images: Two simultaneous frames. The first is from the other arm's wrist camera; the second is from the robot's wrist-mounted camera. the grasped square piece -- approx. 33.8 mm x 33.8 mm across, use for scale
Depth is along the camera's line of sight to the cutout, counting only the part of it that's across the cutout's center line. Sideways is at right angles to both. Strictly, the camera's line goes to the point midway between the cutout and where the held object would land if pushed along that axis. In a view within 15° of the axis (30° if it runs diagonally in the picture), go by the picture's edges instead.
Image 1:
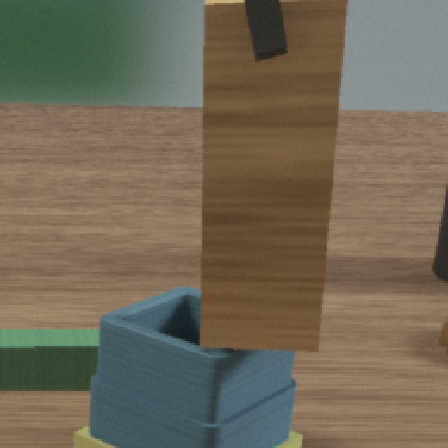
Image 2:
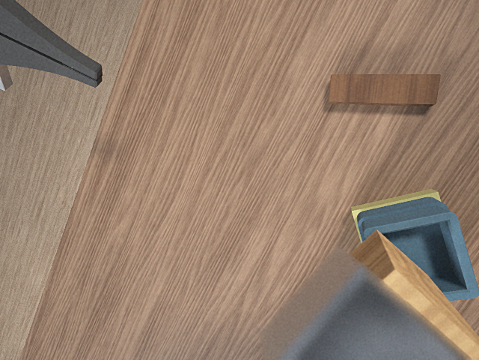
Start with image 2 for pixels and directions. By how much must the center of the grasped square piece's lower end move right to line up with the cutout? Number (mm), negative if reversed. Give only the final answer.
21.4

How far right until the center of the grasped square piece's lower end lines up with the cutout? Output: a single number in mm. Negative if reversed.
21.4

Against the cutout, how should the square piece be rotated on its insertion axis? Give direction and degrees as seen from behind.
Clockwise 32°

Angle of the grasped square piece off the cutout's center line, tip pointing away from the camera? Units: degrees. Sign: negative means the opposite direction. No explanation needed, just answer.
8

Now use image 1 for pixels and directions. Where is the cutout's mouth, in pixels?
[200, 318]

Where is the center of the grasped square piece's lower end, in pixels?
[259, 322]

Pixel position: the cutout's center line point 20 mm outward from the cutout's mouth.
[205, 258]

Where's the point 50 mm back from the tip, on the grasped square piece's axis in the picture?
[266, 164]

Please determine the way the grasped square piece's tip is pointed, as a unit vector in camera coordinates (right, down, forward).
[0.07, 0.86, 0.51]

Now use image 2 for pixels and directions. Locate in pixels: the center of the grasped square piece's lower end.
[378, 271]

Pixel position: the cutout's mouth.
[418, 262]

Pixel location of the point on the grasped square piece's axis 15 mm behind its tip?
[380, 278]

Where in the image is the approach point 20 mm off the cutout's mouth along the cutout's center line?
[428, 276]

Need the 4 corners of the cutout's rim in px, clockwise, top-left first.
[373, 236], [447, 222], [468, 290], [391, 299]

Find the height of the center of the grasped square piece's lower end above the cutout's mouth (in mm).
4.4 mm

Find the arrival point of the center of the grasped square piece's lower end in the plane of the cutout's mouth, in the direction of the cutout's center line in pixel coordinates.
[377, 268]

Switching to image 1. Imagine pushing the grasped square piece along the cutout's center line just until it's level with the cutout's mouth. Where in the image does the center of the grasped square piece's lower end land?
[257, 336]
